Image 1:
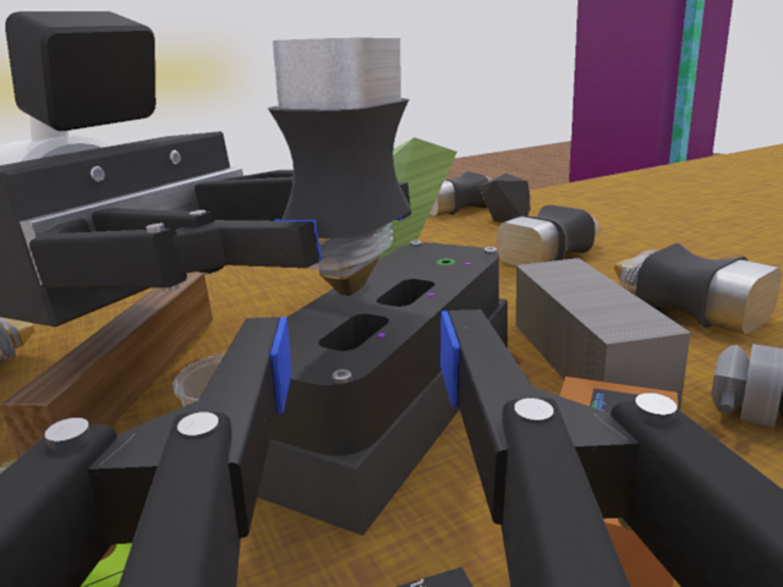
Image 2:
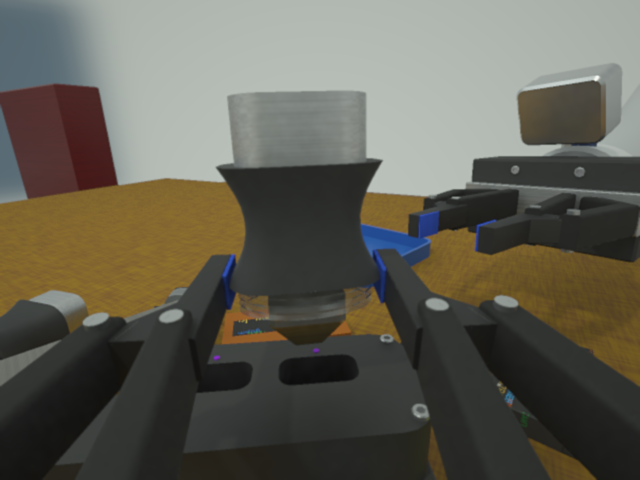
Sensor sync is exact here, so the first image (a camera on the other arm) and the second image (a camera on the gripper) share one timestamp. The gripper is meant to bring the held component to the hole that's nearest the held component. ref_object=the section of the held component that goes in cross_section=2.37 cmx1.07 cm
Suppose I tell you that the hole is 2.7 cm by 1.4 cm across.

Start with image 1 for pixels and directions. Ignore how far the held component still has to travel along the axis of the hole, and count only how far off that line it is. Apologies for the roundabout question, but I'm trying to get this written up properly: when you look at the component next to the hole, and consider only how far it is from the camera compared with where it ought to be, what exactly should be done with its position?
Move it closer to the camera
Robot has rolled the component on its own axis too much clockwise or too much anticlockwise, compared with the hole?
anticlockwise
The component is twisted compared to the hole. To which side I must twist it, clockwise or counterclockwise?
Clockwise
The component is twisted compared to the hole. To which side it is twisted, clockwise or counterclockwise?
Counterclockwise
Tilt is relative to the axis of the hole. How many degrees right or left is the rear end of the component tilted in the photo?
2° right.
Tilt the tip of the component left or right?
Right
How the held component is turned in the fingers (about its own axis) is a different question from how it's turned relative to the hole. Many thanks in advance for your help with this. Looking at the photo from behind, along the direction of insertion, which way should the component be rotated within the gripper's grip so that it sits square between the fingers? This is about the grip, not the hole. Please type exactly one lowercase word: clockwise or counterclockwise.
clockwise
